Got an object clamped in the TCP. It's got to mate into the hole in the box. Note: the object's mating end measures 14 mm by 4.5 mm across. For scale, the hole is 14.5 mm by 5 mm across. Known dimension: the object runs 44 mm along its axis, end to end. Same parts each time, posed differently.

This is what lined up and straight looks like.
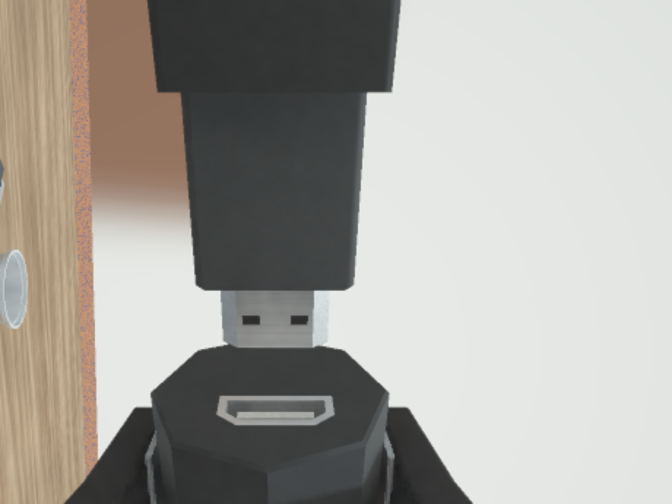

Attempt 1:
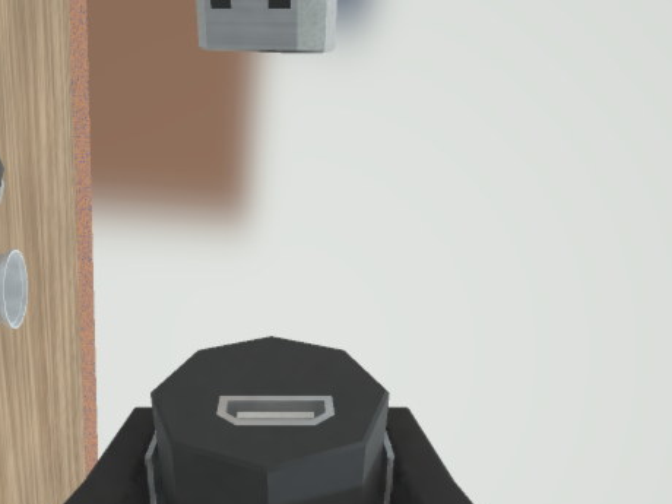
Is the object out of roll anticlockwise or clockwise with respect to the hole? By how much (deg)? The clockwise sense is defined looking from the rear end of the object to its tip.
clockwise, 25°
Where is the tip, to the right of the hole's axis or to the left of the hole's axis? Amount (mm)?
left, 1.3 mm
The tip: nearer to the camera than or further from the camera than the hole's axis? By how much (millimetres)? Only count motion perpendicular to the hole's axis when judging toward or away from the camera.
nearer, 3.4 mm
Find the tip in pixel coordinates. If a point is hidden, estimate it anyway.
[261, 50]
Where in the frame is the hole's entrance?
[275, 410]
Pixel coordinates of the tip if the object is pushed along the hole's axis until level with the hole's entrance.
[266, 424]
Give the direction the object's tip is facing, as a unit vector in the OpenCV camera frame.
[0.00, 0.85, 0.52]
